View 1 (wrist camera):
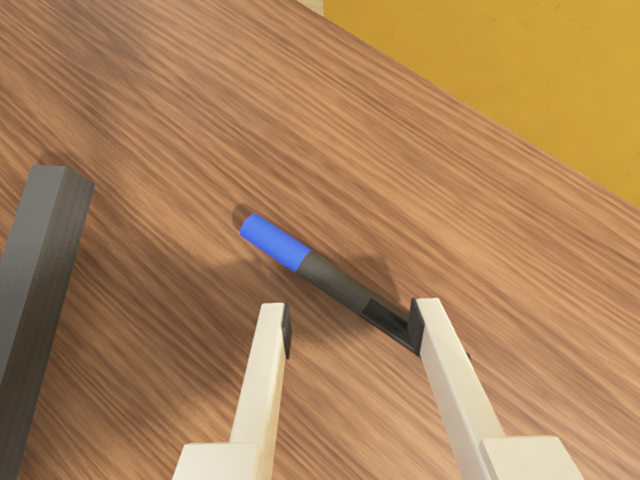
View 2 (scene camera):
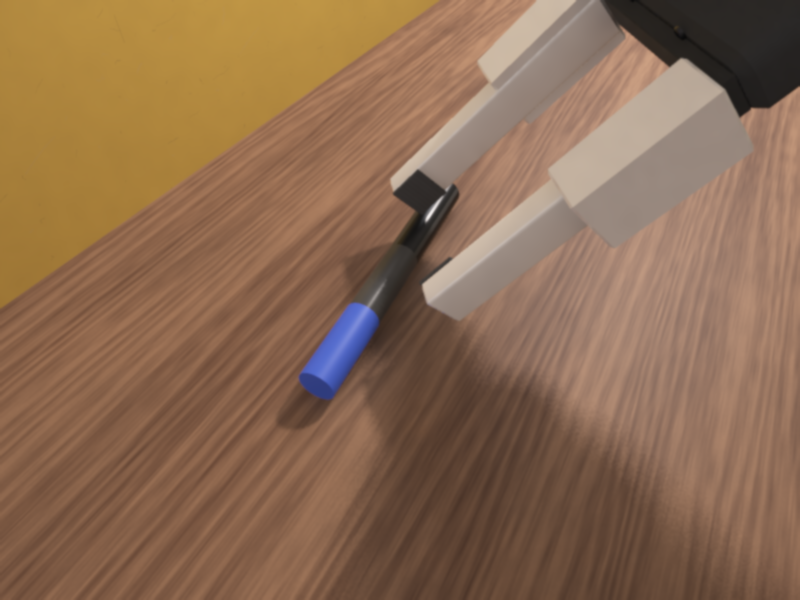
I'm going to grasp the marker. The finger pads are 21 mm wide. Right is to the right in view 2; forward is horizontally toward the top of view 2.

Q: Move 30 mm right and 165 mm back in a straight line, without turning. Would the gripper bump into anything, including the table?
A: Yes
